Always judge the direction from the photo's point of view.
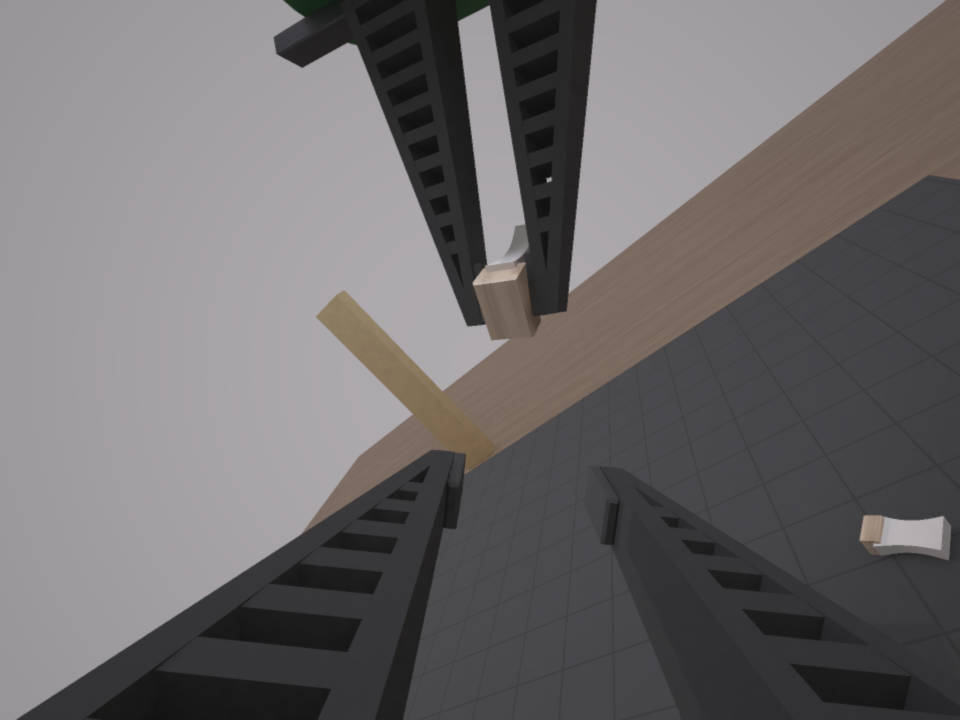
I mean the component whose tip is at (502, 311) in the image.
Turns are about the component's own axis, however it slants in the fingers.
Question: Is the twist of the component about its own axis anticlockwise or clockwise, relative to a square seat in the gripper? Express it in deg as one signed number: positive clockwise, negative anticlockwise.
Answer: 4.3

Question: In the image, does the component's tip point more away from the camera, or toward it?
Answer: toward
